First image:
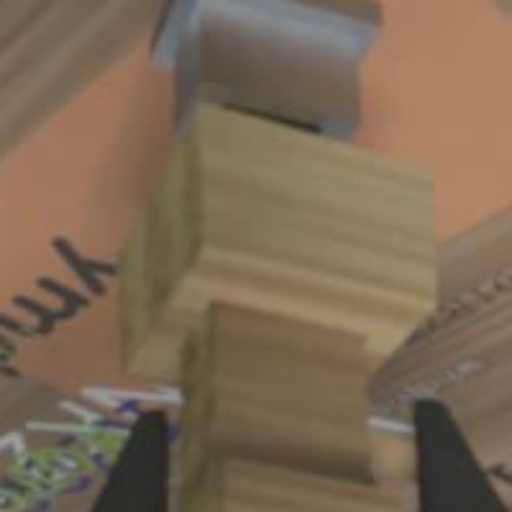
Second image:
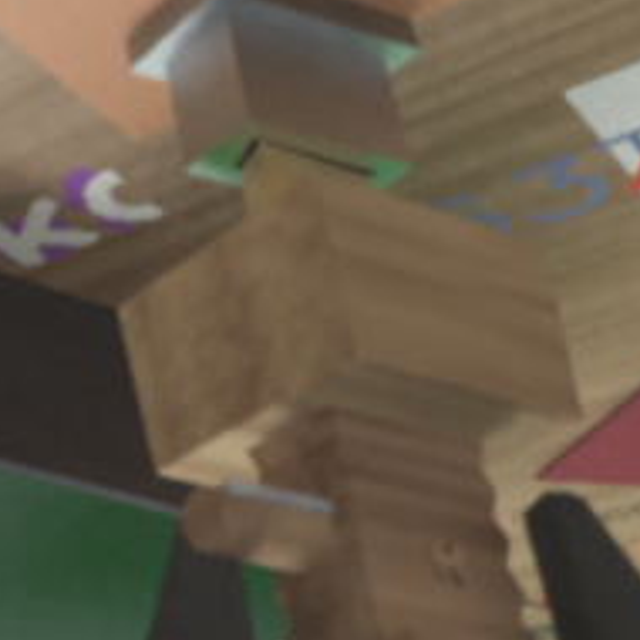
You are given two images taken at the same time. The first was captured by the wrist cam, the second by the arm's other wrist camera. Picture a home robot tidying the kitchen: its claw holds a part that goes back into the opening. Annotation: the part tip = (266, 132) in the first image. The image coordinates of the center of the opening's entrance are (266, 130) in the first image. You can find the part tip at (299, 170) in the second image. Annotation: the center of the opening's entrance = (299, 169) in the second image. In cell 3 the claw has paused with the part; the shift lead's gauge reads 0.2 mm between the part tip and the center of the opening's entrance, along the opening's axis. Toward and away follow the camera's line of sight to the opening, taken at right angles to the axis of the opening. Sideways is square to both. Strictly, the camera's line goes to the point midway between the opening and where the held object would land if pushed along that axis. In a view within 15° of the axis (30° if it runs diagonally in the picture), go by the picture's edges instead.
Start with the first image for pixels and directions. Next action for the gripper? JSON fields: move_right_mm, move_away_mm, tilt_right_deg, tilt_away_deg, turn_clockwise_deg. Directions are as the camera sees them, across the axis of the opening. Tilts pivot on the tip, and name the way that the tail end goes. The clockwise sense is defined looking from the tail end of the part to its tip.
{"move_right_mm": 0.0, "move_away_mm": 0.0, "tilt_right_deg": 0, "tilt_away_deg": 0, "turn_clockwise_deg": -3}
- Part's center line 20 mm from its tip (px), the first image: (270, 304)
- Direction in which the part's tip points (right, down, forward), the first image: [0.01, -0.90, 0.43]
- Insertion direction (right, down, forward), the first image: [0.01, -0.90, 0.43]
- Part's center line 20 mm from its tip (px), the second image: (352, 395)
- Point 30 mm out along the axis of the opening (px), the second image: (381, 521)
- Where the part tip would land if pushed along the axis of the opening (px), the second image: (299, 169)
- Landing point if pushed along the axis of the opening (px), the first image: (266, 130)
